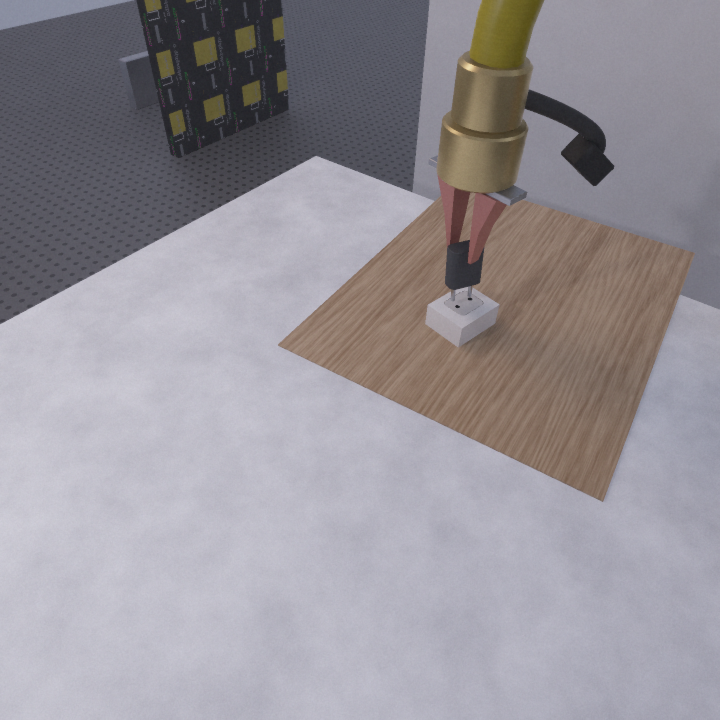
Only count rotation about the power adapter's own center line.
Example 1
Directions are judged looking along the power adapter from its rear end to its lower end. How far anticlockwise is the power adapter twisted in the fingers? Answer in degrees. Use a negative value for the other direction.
-19.8

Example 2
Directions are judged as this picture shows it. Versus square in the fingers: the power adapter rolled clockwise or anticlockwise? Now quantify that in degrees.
clockwise, 19.8 degrees

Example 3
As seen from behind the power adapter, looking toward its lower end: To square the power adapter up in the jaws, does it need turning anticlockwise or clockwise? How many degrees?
anticlockwise, 19.8 degrees
